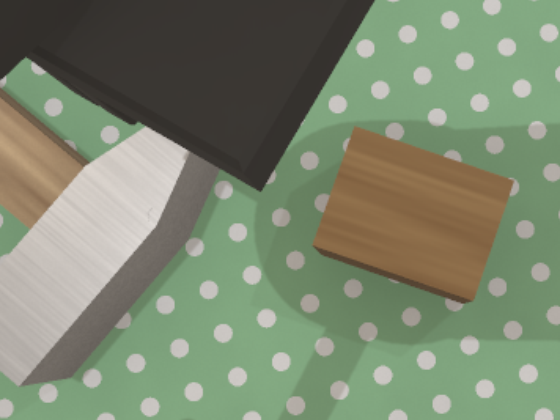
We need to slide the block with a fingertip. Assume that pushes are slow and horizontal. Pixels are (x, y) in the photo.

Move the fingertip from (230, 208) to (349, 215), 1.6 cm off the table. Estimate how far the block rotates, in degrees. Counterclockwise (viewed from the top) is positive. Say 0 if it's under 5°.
0
